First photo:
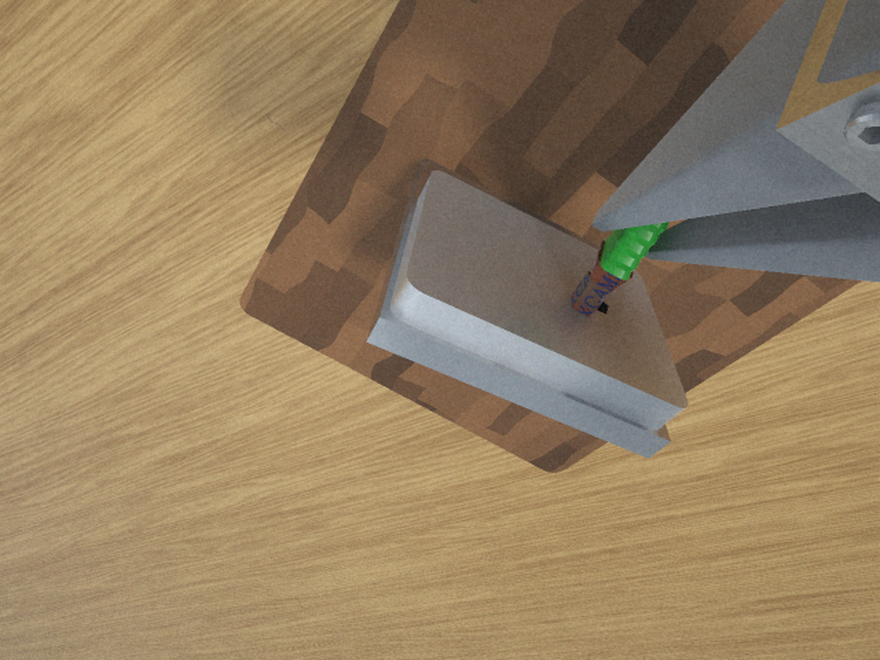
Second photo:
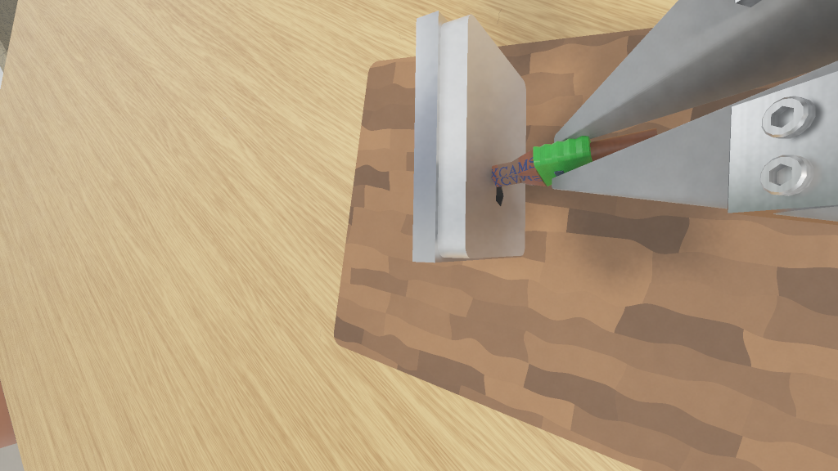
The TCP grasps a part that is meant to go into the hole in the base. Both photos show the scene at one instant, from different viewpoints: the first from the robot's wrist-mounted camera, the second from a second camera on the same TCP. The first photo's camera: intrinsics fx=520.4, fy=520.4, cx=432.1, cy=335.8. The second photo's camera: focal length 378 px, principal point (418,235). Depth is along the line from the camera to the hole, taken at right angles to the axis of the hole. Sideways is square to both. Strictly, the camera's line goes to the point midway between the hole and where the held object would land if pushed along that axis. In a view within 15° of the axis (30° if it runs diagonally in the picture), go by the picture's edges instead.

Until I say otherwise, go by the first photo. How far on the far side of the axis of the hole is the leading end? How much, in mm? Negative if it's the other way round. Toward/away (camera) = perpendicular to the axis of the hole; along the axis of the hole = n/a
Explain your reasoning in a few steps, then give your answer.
The first photo: leading end at (582,306), hole at (596,302)
The second photo: leading end at (495,176), hole at (499,194)
Let g be the gap along the axis, d the offset away from the first photo's camera, and s the offset to the right in the first photo
s ≈ -2.3 mm
In the first photo it looks -3.3 mm out along the axis: 0.91 g + 0.42 d = -3.3
In the second photo it looks -7.3 mm across the axis (down is positive): 0.6 d + 0.8 s = -7.3
Solving: g = 0.6 mm, d = -9.1 mm
So: -9.1
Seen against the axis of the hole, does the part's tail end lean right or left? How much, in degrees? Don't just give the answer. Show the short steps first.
Leading end at (582,306)
20 mm back along its center line: (621,250)
If it were straight, that would be at (628,253)
The difference has a component of 6.6 px left
At about 3.88 px/mm, that's 6.6 / 3.88 = 1.7 mm
Its tail end leans asin(1.7 / 20) = 5° that way, so its leading end points right
So: Left, 5°
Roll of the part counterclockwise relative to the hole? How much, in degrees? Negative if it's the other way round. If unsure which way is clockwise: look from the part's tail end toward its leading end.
-16
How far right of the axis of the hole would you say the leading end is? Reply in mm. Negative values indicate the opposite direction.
-2.3
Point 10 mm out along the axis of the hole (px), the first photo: (618,278)
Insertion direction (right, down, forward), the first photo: [-0.43, 0.66, 0.62]
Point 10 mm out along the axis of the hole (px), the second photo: (524,193)
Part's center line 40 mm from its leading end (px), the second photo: (610,153)
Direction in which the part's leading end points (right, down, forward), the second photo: [-0.84, 0.10, 0.53]
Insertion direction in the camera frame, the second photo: [-0.85, 0.00, 0.53]
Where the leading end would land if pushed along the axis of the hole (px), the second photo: (493,176)
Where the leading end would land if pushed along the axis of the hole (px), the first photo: (581,307)
